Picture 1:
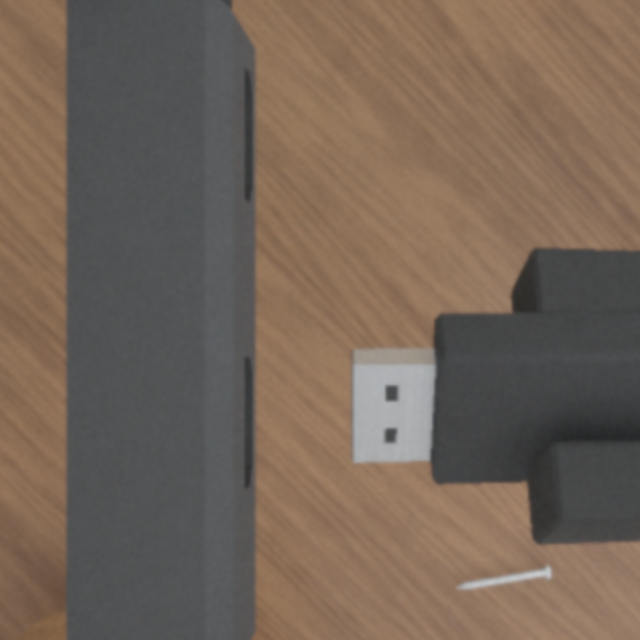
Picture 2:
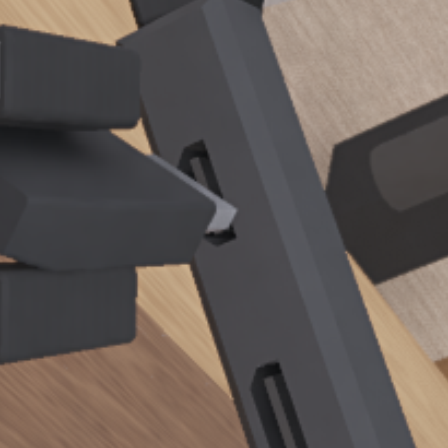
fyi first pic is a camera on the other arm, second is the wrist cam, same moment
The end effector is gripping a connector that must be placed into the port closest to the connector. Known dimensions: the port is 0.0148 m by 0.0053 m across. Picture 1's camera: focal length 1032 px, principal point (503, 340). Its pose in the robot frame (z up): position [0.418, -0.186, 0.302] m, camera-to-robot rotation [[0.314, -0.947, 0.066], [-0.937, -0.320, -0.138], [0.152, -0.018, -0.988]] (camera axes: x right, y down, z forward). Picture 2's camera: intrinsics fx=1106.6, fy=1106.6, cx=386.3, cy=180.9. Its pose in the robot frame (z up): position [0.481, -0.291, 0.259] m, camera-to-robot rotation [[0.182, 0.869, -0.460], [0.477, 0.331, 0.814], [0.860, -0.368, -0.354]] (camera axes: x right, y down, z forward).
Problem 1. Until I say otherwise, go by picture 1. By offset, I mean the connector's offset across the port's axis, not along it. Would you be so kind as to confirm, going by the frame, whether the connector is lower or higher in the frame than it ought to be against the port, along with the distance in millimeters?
Higher, 2.2 mm

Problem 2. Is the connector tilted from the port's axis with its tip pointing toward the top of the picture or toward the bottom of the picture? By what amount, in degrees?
down, 1°

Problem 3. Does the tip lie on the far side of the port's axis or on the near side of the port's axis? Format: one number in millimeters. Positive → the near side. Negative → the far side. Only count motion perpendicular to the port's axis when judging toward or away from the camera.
3.7

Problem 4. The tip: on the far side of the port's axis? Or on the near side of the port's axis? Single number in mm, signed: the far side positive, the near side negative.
-3.7

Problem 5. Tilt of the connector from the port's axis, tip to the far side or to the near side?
near side

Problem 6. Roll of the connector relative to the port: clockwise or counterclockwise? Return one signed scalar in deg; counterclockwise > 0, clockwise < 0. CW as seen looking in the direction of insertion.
38

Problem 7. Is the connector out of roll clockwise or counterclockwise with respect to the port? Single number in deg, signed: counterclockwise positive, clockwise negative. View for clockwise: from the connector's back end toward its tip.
38
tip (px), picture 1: (351, 401)
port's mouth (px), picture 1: (248, 422)
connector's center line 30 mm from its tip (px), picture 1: (617, 398)
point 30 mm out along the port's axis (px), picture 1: (515, 420)
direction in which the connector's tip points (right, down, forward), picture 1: [-0.99, 0.01, -0.15]
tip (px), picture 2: (189, 197)
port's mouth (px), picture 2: (203, 195)
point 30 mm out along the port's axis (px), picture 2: (77, 179)
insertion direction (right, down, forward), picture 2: [0.32, 0.07, 0.95]
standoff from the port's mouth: 11.7 mm
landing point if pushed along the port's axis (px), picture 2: (230, 201)
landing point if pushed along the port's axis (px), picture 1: (242, 402)
